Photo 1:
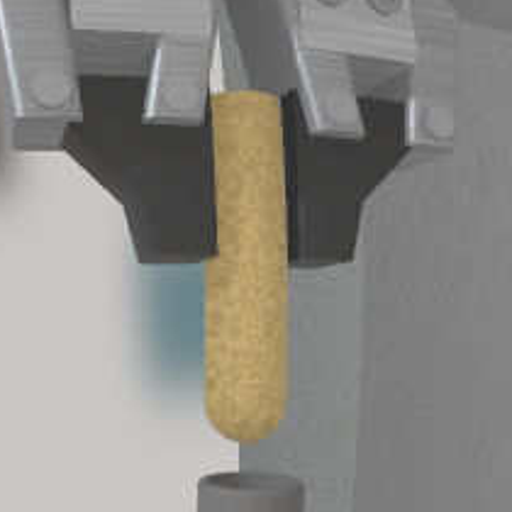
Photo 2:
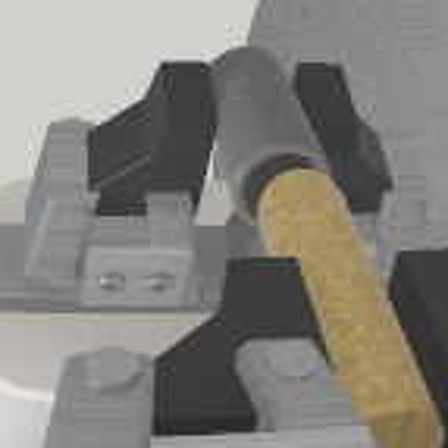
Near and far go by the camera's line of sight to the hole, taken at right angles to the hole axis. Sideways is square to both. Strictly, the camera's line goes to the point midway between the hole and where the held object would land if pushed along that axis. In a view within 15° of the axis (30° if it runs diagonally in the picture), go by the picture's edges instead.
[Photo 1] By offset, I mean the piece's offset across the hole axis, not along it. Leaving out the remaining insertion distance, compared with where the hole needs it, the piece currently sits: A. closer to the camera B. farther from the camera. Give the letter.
B
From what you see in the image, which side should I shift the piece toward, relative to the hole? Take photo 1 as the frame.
The right
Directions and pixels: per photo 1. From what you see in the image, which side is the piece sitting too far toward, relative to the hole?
The left
